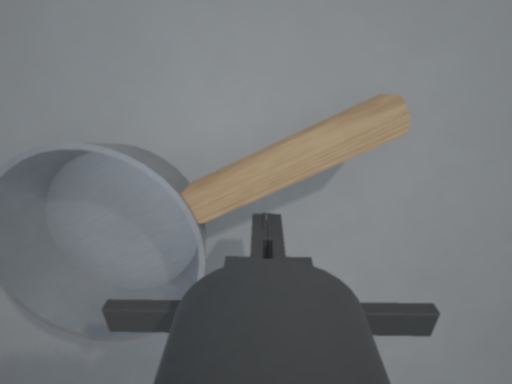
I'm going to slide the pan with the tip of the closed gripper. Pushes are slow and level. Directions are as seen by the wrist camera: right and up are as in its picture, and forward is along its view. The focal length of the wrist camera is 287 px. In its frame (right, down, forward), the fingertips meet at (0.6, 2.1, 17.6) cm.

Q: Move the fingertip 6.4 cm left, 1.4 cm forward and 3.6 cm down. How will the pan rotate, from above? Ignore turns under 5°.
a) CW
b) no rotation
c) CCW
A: a

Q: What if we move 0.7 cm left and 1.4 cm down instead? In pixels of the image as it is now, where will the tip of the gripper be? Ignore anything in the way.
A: (254, 249)

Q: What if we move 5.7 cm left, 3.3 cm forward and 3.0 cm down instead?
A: (186, 261)

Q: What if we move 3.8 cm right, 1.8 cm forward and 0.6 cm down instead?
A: (321, 231)

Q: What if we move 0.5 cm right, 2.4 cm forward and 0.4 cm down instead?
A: (272, 227)

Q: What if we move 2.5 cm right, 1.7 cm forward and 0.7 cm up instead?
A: (303, 213)
